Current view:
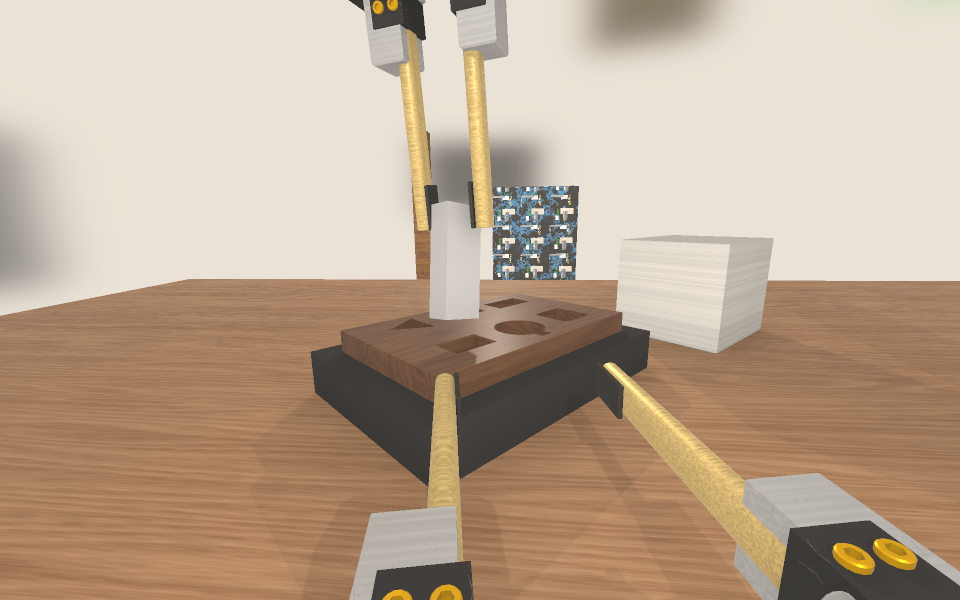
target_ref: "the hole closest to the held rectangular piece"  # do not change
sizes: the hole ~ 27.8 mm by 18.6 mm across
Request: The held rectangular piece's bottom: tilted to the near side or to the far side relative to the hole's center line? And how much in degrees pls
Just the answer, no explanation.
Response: near side, 10°
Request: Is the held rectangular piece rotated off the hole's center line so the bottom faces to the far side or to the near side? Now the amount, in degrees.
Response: near side, 10°
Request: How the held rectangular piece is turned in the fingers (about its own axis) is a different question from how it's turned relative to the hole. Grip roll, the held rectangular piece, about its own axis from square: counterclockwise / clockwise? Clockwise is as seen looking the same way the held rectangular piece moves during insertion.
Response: clockwise
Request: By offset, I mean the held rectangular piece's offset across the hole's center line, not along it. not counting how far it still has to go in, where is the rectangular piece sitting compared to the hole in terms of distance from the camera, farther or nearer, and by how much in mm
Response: farther, 6.0 mm
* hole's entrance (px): (466, 343)
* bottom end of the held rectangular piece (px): (454, 318)
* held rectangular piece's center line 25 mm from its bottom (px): (455, 274)
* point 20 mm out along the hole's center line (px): (465, 309)
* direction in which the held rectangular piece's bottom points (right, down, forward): [-0.02, 1.00, 0.04]
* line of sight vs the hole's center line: 72°
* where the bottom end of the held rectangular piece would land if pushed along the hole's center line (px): (455, 340)
